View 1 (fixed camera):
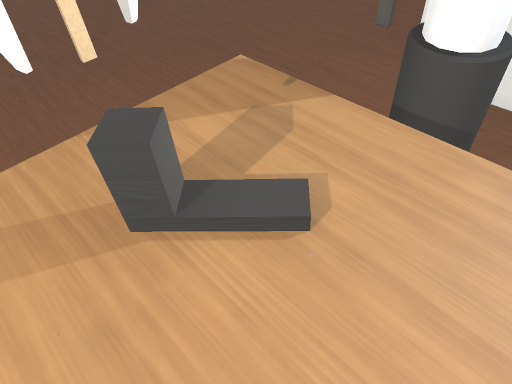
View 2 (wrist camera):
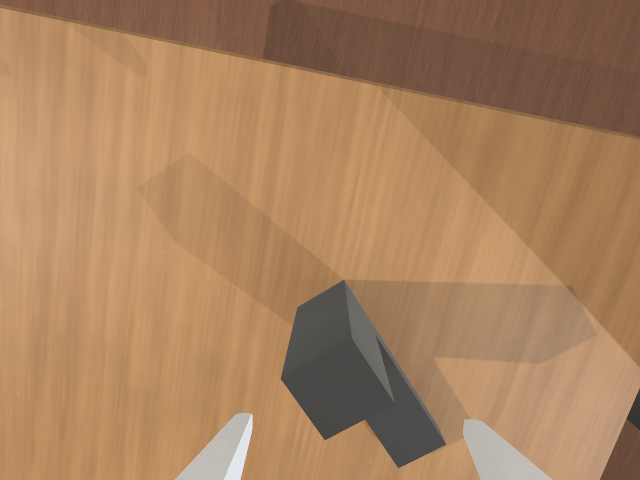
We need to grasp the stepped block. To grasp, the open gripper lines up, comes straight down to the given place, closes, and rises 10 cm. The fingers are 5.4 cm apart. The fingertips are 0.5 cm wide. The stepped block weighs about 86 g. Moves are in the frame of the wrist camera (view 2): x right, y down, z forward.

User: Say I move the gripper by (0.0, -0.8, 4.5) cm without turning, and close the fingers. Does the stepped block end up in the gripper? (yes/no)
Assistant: no

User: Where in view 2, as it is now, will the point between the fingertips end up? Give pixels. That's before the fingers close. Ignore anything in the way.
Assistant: (345, 340)
